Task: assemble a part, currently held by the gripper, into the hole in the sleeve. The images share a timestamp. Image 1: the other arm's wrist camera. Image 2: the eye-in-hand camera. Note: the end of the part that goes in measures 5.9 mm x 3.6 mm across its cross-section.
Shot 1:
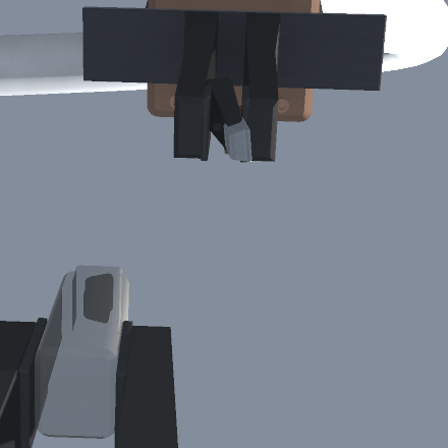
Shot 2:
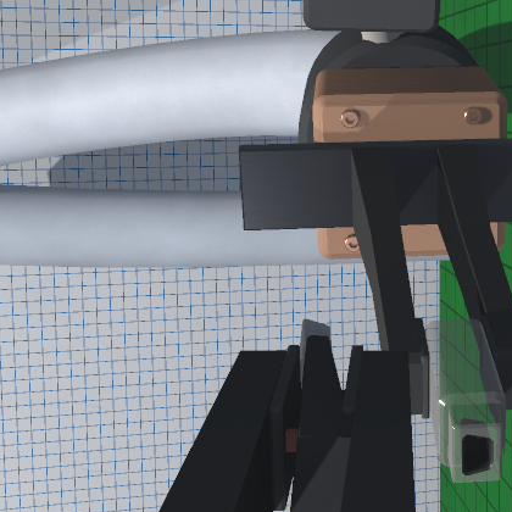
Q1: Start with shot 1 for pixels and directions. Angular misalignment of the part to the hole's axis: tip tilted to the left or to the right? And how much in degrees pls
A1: Right, 2.5°
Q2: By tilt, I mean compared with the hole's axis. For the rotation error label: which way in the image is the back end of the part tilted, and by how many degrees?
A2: Left, 2.5°
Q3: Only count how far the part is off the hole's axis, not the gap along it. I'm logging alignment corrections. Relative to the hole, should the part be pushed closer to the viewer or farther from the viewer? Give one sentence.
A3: It should be pushed farther from the viewer.
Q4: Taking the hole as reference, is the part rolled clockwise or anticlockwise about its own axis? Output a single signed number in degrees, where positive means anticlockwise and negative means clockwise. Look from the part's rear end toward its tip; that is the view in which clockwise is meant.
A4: -7.8
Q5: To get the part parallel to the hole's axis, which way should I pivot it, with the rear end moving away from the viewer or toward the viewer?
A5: Away
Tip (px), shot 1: (240,146)
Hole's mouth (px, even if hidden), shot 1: (99,292)
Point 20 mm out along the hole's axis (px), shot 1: (108,250)
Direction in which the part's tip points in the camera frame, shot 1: [0.03, 0.29, -0.96]
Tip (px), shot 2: (314,339)
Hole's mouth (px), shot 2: (477,454)
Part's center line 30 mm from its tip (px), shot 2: (319,465)
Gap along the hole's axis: 8.2 mm
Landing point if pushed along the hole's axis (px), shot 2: (316,312)
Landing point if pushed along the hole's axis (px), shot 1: (244,157)
